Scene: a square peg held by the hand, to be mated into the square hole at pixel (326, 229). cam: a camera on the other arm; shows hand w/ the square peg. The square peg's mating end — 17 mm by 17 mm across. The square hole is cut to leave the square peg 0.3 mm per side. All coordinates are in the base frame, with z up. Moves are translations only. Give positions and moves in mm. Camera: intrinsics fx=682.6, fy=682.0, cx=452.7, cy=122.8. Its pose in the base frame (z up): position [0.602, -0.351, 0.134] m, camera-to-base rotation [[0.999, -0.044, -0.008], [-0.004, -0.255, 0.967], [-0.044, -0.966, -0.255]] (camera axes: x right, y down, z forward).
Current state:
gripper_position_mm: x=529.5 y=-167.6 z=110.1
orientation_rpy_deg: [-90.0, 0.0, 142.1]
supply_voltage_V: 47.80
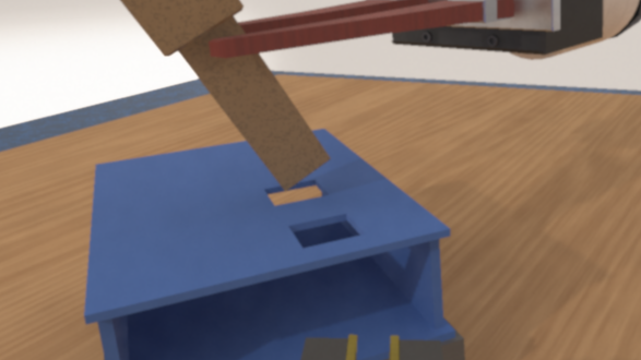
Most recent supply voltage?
47.80 V
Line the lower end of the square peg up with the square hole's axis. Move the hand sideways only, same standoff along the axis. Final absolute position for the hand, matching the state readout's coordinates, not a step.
x=541.6 y=-195.2 z=110.1
